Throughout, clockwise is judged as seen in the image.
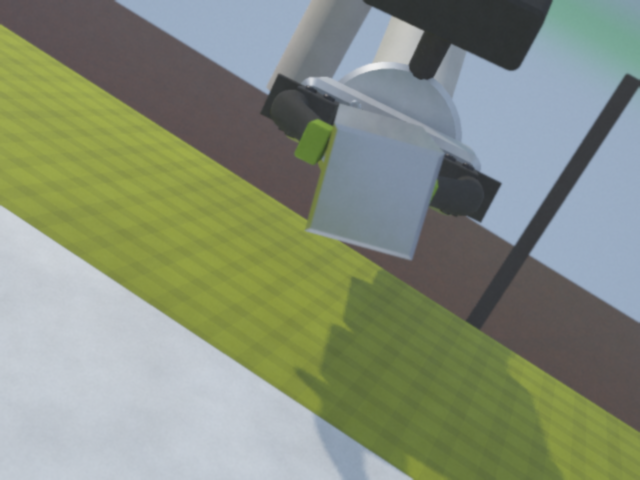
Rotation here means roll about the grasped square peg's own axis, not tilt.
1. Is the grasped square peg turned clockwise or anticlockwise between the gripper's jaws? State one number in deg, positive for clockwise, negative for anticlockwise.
-10
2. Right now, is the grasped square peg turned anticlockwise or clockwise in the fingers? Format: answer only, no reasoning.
Anticlockwise
